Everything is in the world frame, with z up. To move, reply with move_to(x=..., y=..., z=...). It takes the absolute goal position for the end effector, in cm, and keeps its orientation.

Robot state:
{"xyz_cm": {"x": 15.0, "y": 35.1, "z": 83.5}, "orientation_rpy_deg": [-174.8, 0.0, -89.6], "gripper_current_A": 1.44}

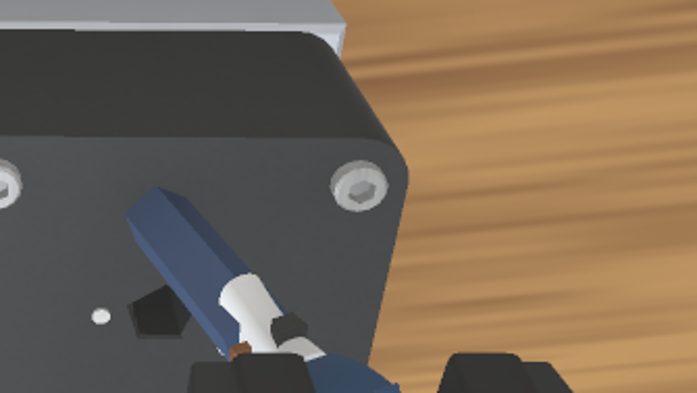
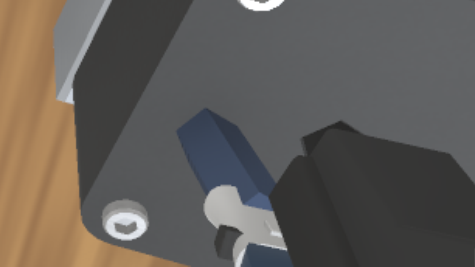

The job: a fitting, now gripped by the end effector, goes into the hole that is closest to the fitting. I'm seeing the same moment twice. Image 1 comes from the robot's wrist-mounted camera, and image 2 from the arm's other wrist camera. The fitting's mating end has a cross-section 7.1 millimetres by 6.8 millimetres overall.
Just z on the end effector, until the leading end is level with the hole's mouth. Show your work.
Now at {"x": 15.0, "y": 35.1, "z": 83.5}
Move by {"x": 0.0, "y": 0.0, "z": -0.1}
x: 15.0 + 0.0 = 15.0
y: 35.1 + 0.0 = 35.1
z: 83.5 - 0.1 = 83.4
Answer: move_to(x=15.0, y=35.1, z=83.4)

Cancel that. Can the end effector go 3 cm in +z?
move_to(x=15.0, y=35.1, z=86.5)
